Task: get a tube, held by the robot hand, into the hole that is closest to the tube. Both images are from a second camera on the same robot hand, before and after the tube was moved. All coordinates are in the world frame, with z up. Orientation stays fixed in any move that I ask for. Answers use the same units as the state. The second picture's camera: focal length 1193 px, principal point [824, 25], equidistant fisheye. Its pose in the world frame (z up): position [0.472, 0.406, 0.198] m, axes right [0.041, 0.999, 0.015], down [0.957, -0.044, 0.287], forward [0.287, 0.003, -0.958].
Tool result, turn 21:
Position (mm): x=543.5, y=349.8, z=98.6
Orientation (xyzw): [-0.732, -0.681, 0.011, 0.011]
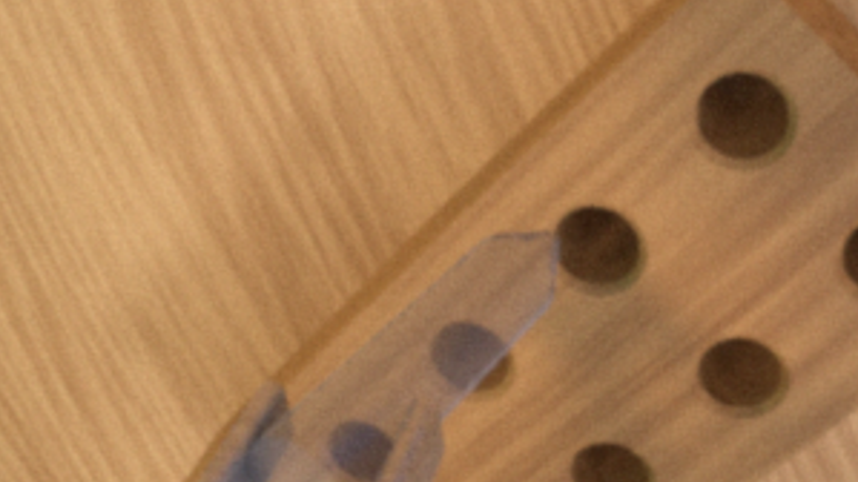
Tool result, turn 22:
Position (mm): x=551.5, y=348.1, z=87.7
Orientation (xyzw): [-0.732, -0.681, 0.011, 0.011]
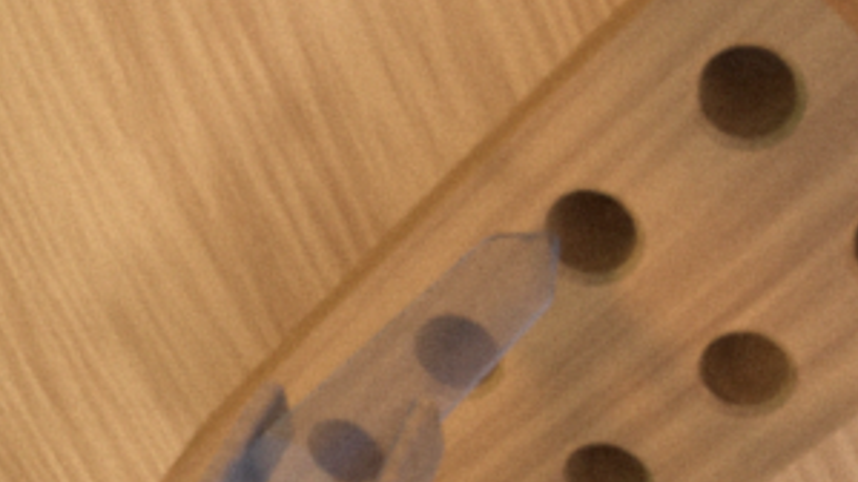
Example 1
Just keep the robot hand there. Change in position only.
x=0.0, y=0.0, z=0.0

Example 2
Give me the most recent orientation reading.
[-0.732, -0.681, 0.011, 0.011]
